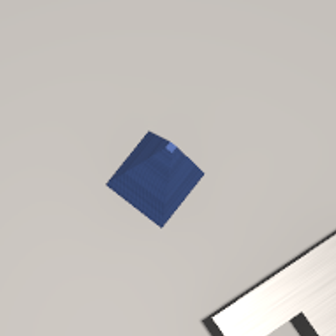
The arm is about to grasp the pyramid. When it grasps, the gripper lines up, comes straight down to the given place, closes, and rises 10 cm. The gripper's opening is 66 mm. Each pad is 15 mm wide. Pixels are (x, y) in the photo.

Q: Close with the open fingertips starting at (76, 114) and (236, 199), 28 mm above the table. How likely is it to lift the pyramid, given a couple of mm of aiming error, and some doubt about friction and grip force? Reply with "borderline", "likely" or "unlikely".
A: likely
